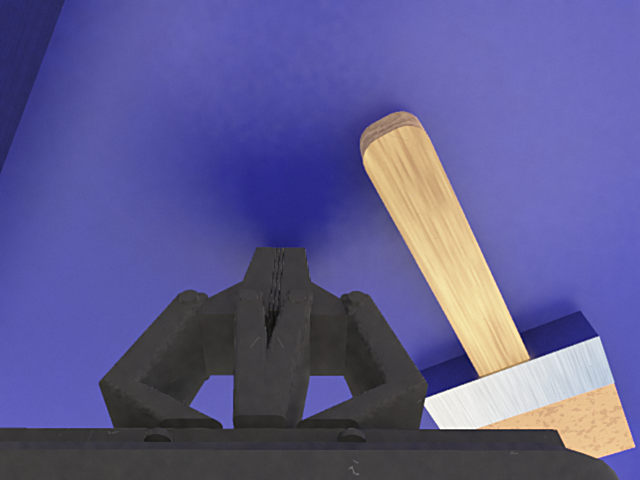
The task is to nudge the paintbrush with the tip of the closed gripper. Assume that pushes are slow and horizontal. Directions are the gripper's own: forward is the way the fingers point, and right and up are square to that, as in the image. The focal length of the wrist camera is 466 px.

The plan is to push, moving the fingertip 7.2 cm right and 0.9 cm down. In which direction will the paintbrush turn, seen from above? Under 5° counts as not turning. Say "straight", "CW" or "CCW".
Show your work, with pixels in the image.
The push goes from (281, 276) to (500, 299).
In the image, it goes mostly right.
The center of mass is at (505, 368).
The push's line passes above the center of mass.
Pushing right, above the center of mass, turns it clockwise.
Answer: CW
